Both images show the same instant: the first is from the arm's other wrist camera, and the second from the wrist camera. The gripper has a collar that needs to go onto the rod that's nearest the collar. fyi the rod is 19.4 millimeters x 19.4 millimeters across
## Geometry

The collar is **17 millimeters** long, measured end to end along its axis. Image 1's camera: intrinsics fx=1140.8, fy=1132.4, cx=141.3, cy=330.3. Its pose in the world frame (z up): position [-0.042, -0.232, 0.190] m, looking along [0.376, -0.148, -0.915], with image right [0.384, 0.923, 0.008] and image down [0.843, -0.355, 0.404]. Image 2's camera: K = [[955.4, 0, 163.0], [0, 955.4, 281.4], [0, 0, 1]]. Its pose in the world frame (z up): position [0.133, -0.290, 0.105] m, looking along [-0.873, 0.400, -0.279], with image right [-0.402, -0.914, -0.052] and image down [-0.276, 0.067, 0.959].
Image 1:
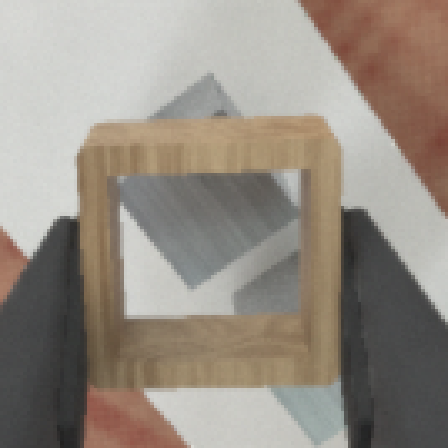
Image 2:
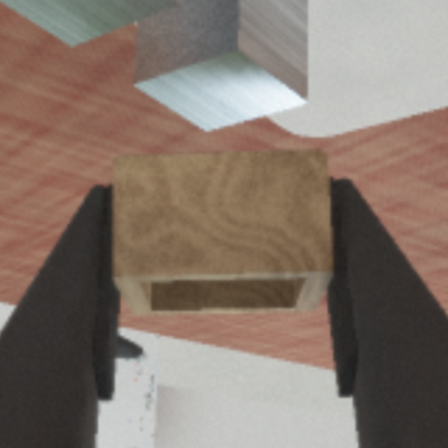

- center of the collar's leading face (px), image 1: (209, 232)
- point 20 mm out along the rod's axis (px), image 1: (215, 250)
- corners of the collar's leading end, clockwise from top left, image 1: (89, 122), (326, 114), (324, 336), (101, 341)
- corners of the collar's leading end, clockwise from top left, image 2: (111, 154), (328, 147), (310, 209), (132, 214)
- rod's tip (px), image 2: (221, 94)
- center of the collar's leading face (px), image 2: (220, 184)
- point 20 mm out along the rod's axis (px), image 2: (216, 214)
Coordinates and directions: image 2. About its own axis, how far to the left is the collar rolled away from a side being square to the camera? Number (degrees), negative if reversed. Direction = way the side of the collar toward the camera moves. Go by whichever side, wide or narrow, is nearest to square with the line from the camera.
0
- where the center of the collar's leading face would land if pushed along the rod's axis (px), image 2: (223, 96)
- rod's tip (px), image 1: (206, 202)
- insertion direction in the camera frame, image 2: [0.05, -0.96, 0.28]
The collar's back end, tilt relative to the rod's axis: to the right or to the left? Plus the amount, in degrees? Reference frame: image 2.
right, 3 deg
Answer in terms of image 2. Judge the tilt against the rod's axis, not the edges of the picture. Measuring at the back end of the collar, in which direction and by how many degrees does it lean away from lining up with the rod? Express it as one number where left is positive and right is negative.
-3°
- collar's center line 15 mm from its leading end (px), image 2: (222, 281)
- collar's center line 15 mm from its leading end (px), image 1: (210, 264)
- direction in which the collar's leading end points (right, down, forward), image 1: [0.05, -0.34, 0.94]
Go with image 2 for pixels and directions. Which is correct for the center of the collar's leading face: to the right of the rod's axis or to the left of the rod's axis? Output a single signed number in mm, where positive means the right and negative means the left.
0
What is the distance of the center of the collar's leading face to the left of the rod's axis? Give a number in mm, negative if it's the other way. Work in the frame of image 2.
0
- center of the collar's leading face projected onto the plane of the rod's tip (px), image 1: (203, 198)
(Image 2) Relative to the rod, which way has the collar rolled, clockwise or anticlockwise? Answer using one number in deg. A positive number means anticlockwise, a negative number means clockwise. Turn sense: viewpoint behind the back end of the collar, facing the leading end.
-35
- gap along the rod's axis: 15 mm
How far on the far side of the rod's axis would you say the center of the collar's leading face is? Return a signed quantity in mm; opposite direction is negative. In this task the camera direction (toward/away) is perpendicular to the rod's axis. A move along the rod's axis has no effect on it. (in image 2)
1
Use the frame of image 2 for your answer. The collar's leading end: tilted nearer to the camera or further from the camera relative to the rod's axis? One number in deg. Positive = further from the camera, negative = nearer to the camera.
-4
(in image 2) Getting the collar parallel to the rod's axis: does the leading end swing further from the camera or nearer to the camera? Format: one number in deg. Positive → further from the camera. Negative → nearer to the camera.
4
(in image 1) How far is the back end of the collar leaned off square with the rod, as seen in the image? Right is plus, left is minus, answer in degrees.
-2°
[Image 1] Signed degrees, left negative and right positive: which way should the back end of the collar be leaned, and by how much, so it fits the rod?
+2°
